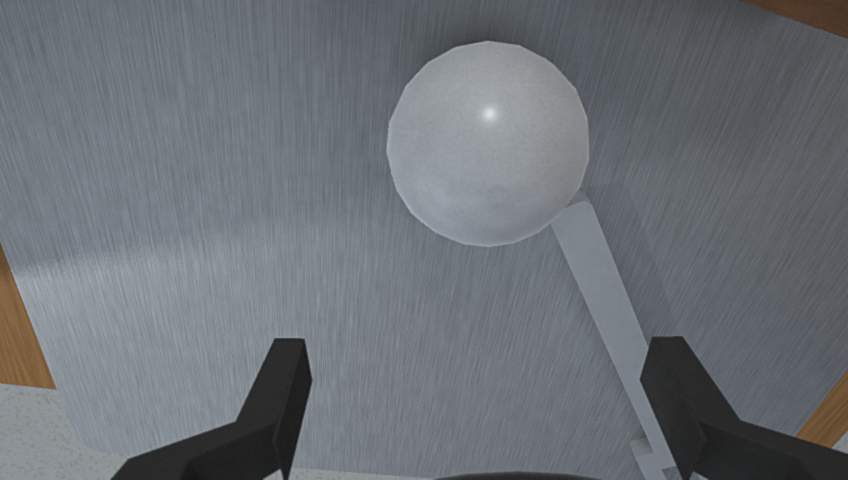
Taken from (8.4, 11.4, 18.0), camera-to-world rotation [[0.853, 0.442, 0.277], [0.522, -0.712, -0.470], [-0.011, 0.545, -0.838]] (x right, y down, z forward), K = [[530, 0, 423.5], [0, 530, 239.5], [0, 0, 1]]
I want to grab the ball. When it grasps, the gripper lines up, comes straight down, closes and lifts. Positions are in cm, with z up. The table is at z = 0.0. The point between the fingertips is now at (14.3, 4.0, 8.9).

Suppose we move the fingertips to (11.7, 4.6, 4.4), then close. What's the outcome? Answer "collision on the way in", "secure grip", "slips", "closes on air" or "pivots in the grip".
collision on the way in
